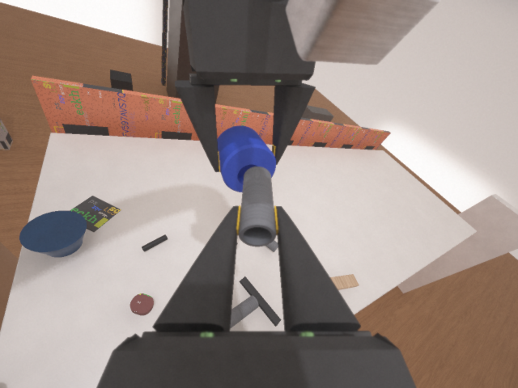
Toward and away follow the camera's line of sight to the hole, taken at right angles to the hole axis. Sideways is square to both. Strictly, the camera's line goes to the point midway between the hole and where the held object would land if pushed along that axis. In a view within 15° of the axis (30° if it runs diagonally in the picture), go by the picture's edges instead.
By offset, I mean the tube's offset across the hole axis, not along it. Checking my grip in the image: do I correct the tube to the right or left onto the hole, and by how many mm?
Left, 5.4 mm
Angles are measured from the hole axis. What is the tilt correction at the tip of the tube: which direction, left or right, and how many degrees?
Left, 17°
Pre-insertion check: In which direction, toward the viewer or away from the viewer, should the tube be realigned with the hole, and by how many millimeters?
Away from the viewer, 11.9 mm
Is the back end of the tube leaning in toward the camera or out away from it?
toward
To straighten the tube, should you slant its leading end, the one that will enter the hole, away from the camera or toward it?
toward
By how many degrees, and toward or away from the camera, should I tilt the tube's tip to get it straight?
7 degrees, toward the camera.
